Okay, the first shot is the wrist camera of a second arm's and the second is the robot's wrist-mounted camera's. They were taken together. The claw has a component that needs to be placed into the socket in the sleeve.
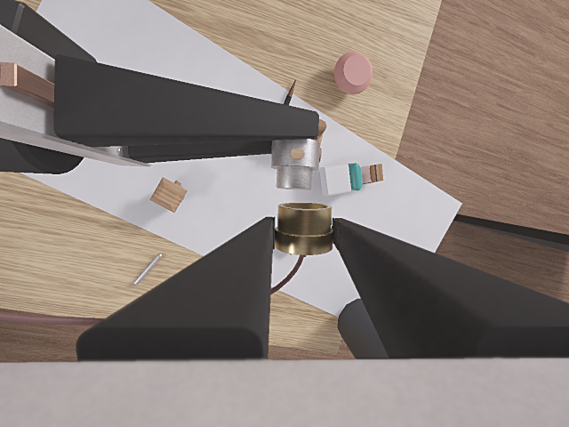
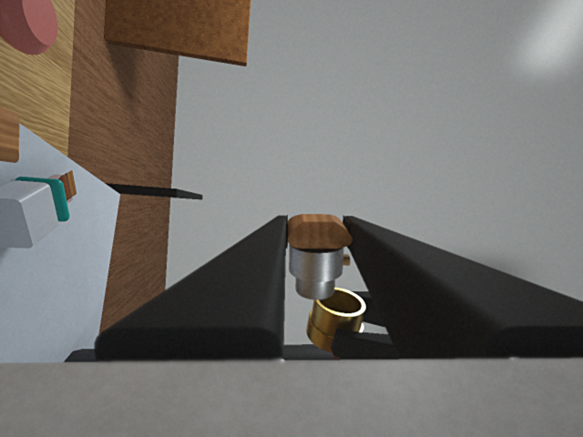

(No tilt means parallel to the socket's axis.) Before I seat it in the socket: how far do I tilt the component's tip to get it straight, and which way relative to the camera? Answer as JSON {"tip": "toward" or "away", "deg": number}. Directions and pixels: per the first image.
{"tip": "away", "deg": 7}

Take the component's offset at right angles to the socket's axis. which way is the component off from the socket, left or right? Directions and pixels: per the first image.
left

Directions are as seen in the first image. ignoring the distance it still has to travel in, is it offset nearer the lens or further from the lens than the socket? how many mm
further from the lens, 16.4 mm

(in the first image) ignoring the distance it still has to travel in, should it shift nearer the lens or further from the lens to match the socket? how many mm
nearer the lens, 16.4 mm

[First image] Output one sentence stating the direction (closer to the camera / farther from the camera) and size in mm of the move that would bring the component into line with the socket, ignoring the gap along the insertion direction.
Move it 16.4 mm closer to the camera.
